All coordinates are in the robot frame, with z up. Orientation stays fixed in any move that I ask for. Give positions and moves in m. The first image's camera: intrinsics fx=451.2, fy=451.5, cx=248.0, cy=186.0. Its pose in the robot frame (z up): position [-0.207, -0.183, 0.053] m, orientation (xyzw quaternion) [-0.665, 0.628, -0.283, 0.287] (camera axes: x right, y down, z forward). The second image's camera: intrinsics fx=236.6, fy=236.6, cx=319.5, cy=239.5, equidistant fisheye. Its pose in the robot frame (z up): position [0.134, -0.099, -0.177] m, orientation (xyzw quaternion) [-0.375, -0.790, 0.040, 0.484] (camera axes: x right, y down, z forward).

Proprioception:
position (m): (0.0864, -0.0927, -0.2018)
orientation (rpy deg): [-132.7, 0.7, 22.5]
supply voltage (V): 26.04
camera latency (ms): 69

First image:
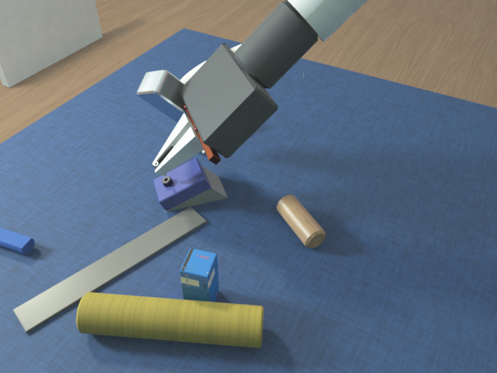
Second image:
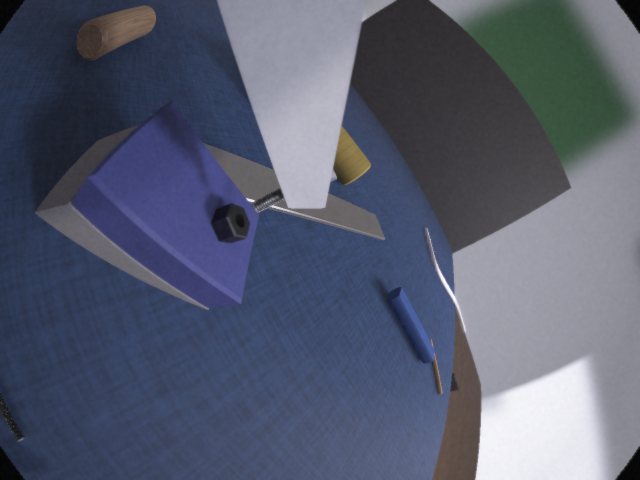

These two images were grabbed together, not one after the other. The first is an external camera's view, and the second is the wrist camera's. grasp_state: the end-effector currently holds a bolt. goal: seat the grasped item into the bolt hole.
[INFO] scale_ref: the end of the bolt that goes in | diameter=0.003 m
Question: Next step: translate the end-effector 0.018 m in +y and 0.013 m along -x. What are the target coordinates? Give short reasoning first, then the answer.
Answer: Now at (0.0864, -0.0927, -0.2018)
Move by (-0.0130, 0.0180, 0.0000)
x: 0.0864 - 0.0130 = 0.0734
y: -0.0927 + 0.0180 = -0.0747
z: -0.2018 + 0.0000 = -0.2018
=> (0.0734, -0.0747, -0.2018)
